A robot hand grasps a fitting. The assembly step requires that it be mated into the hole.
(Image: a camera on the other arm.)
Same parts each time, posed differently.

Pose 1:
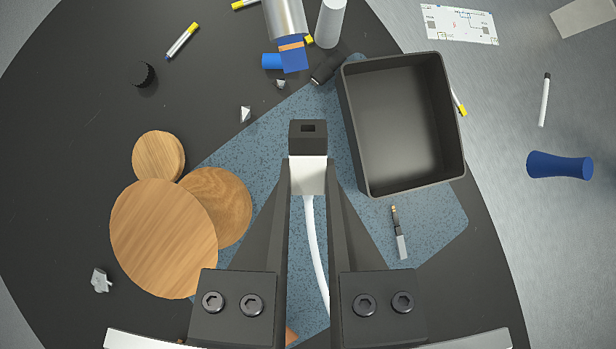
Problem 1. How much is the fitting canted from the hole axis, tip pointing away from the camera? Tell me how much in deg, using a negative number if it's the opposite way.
-16
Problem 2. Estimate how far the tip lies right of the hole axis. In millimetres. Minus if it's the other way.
-2.3
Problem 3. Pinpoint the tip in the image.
[296, 70]

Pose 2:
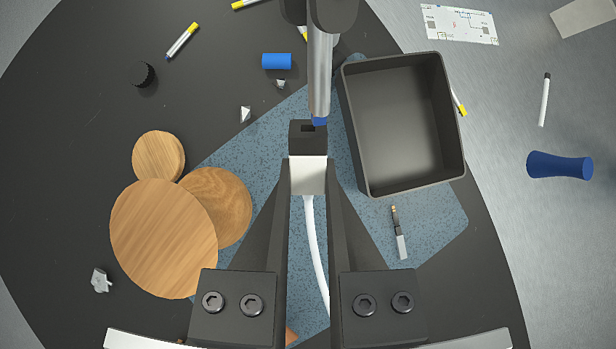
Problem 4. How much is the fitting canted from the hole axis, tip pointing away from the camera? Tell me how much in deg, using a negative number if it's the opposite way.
8
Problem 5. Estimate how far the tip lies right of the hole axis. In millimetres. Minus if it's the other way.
3.3
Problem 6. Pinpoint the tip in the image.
[318, 122]

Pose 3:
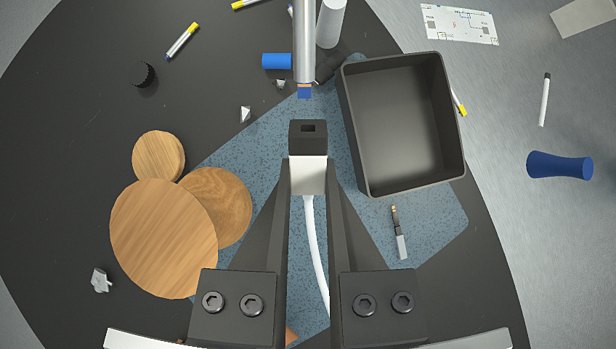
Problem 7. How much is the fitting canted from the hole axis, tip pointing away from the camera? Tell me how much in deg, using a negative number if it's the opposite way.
-6
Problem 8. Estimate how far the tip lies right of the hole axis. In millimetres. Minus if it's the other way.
-1.0
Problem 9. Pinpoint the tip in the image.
[304, 96]

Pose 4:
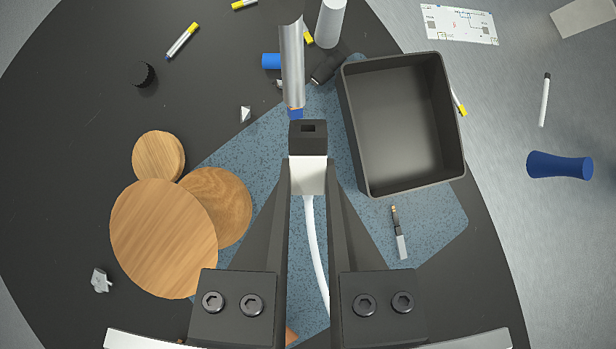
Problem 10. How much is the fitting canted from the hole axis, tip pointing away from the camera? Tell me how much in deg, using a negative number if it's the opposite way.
0
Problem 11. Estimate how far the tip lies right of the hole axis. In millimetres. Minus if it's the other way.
-4.1
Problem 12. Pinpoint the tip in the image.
[295, 116]

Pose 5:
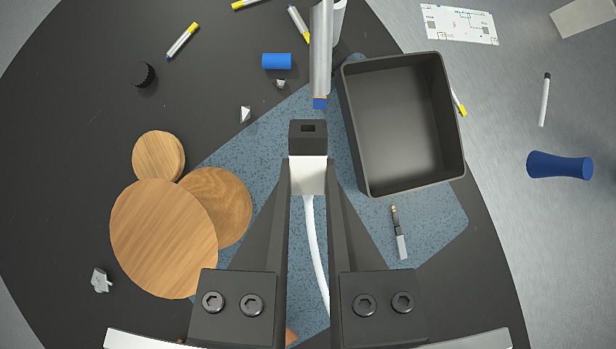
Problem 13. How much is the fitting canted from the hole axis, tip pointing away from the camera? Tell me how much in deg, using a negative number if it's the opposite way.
0
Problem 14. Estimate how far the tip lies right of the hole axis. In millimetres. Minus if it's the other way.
3.5
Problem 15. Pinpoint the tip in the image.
[319, 106]

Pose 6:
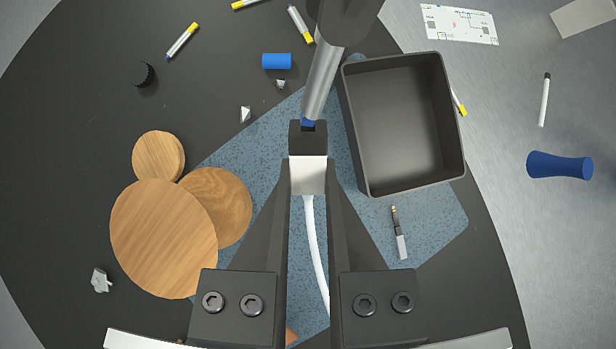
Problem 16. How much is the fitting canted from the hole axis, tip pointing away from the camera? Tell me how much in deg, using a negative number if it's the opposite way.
13
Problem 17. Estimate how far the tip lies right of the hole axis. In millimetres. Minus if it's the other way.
-0.6
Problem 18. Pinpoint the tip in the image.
[306, 122]

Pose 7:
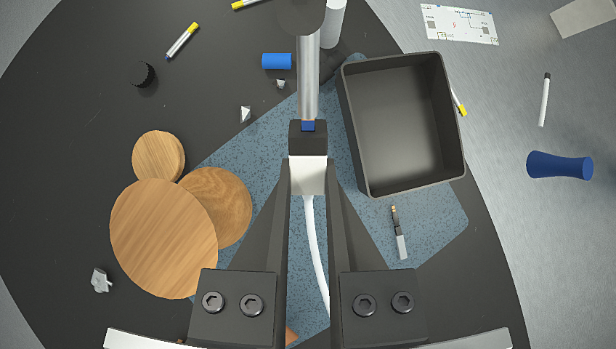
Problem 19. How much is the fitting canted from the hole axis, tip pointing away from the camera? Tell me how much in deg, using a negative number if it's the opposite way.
0
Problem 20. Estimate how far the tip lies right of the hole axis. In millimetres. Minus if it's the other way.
0.0
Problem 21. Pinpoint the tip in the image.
[307, 127]

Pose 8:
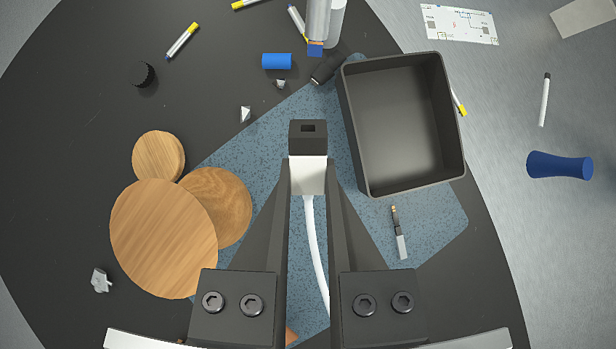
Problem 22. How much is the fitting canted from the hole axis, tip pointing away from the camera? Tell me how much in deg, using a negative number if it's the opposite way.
4
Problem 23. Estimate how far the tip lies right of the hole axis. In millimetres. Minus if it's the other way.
1.8
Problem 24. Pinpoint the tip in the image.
[314, 54]
